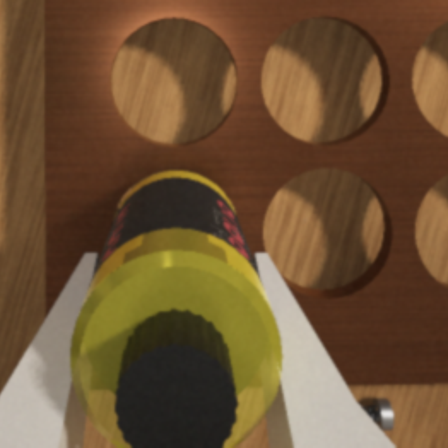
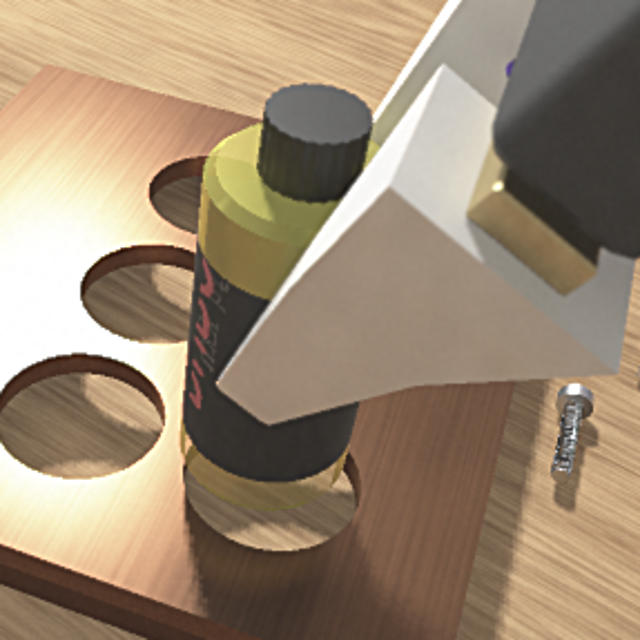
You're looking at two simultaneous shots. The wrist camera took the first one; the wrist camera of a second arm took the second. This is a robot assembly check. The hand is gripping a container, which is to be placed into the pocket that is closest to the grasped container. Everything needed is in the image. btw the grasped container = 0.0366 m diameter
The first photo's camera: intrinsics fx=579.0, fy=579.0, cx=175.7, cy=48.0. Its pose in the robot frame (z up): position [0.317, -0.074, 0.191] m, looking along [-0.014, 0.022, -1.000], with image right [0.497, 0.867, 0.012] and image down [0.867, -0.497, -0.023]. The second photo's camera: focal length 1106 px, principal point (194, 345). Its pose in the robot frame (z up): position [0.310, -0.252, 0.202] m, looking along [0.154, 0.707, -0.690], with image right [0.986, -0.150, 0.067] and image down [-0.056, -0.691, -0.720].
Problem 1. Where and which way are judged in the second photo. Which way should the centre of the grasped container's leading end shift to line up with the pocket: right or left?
right
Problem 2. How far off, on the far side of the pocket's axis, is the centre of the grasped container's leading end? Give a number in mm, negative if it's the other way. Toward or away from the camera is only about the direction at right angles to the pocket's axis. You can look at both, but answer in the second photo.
+1
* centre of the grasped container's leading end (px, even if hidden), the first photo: (176, 231)
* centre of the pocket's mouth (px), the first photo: (175, 235)
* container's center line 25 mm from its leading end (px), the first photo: (176, 260)
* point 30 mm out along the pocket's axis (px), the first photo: (176, 270)
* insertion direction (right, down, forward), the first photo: [-0.01, 0.02, 1.00]
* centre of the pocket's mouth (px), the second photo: (272, 476)
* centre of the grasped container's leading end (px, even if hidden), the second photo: (261, 448)
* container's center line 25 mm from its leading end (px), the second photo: (275, 370)
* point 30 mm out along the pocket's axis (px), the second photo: (288, 383)
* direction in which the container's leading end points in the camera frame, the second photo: [-0.07, 0.71, 0.70]
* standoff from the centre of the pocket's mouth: 8 mm
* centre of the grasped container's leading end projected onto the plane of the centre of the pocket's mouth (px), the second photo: (257, 471)
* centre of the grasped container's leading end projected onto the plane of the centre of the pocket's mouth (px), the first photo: (175, 224)
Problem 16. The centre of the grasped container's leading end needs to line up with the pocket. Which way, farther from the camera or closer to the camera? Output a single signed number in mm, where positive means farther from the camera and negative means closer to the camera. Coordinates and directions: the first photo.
+3
